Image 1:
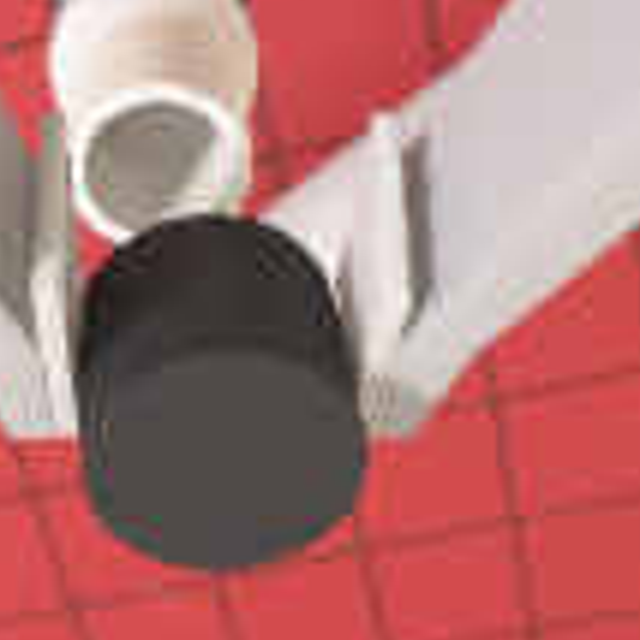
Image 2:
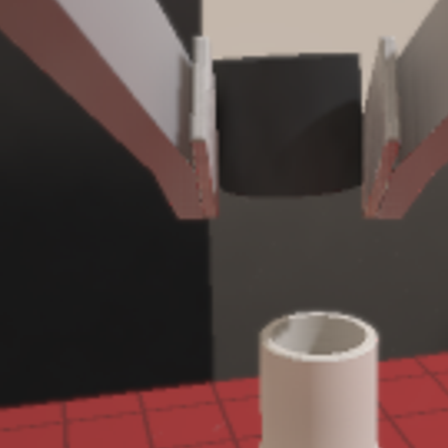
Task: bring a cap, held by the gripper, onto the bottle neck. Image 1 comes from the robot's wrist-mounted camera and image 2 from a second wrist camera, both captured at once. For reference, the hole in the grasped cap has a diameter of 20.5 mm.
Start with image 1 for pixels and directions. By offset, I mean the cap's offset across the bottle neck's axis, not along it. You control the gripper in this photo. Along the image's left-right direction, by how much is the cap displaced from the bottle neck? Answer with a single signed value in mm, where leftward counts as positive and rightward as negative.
-3.8 mm
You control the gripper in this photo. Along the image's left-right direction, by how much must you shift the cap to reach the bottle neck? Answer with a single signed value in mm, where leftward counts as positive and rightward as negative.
+3.8 mm
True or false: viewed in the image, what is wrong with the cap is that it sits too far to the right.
True
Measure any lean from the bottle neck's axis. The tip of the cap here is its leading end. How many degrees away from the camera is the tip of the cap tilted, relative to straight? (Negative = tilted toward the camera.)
-5°
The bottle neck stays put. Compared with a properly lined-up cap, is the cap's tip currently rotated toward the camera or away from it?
The tip is rotated 5° toward the camera.
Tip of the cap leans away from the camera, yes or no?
No
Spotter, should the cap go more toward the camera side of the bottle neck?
Yes
